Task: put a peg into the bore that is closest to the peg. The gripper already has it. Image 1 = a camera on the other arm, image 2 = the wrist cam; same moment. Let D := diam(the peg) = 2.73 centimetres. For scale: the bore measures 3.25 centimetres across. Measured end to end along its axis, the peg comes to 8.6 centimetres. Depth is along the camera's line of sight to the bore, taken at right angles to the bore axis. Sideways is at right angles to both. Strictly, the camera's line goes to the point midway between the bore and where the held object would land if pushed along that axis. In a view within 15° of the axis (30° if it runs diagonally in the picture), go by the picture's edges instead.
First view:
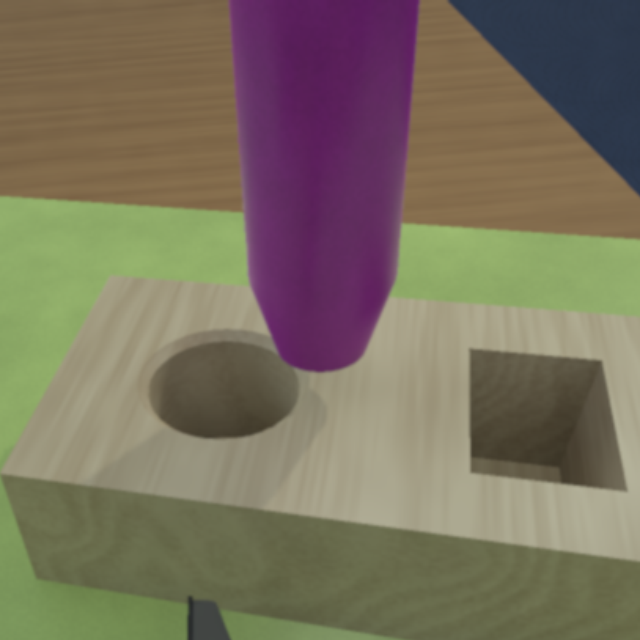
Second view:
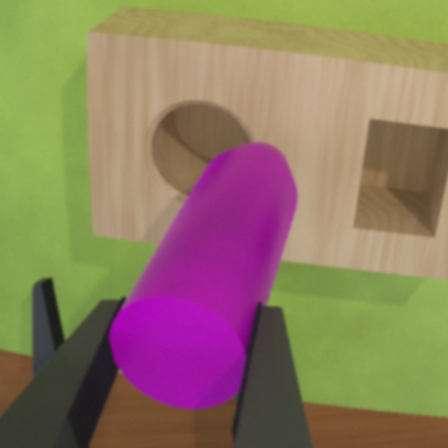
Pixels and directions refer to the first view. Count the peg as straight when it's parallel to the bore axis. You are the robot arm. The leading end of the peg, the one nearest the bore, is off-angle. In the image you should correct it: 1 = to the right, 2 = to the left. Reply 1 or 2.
2

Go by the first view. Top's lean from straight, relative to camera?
2° away from the camera.

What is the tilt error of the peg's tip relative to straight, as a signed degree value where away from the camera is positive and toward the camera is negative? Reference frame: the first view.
-2°

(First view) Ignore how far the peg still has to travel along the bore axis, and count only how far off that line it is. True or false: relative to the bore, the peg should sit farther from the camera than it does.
True

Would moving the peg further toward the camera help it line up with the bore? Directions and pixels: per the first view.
No

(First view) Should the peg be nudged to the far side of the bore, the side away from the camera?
Yes

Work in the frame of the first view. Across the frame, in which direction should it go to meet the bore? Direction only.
left

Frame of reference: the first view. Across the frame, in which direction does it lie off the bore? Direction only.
right

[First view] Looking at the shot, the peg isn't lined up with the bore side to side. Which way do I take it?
Left
